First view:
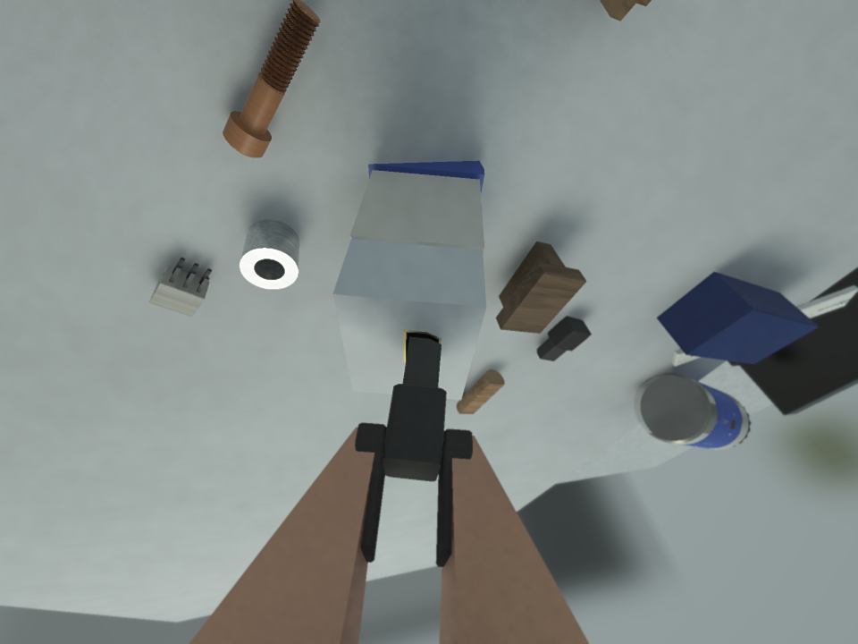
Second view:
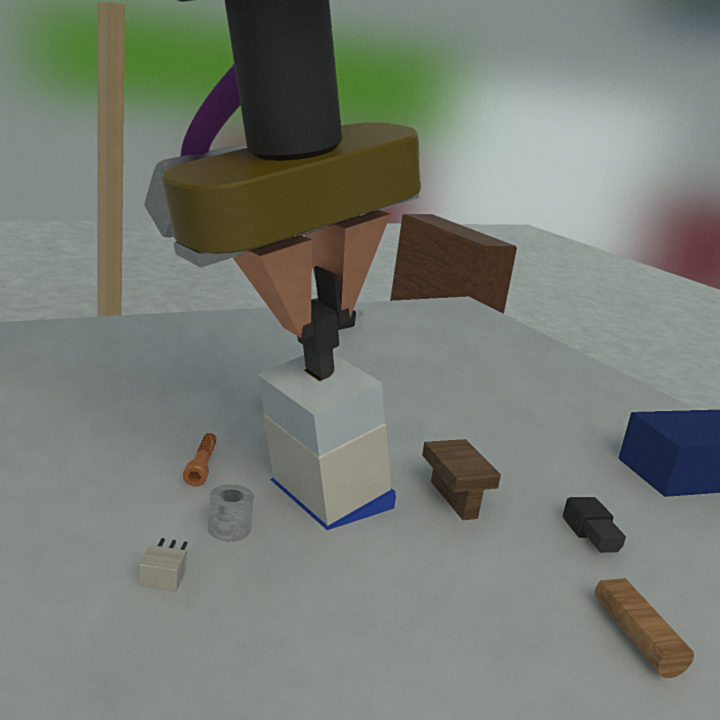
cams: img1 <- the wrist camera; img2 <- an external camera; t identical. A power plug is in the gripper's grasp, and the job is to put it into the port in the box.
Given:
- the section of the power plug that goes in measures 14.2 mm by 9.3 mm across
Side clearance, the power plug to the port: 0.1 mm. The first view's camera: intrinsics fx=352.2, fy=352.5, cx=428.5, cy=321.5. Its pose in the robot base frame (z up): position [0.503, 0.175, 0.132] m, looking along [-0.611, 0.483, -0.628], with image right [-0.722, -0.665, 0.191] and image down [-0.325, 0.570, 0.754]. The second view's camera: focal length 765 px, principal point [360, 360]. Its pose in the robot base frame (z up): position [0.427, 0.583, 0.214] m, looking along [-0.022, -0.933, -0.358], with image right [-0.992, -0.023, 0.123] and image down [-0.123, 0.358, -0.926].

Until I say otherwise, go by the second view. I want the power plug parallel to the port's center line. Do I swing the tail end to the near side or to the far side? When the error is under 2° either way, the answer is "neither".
far side
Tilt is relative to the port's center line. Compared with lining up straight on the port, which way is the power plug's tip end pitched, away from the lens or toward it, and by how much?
Away from the lens, 4.3°
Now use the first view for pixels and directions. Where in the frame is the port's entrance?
[421, 348]
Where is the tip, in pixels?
[424, 351]
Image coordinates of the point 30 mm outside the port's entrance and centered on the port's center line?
[413, 447]
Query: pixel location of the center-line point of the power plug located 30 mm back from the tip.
[413, 453]
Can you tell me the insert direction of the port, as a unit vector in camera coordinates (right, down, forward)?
[0.06, -0.76, 0.65]
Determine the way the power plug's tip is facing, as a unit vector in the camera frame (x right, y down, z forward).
[0.09, -0.80, 0.59]
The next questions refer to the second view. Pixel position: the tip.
[321, 370]
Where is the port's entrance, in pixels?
[319, 371]
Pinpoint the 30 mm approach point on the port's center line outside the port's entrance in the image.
[312, 317]
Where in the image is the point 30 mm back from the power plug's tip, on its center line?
[316, 318]
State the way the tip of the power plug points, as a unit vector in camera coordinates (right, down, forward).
[0.05, 0.83, 0.56]
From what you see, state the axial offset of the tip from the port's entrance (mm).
0.8 mm
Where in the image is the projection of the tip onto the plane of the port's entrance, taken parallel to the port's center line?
[321, 371]
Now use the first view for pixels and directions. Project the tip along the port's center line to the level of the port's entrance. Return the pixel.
[424, 349]
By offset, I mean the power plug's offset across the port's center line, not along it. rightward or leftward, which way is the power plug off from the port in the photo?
rightward
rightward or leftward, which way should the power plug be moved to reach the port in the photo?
leftward
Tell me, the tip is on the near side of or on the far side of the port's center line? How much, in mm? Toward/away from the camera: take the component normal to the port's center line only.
far side, 0.3 mm
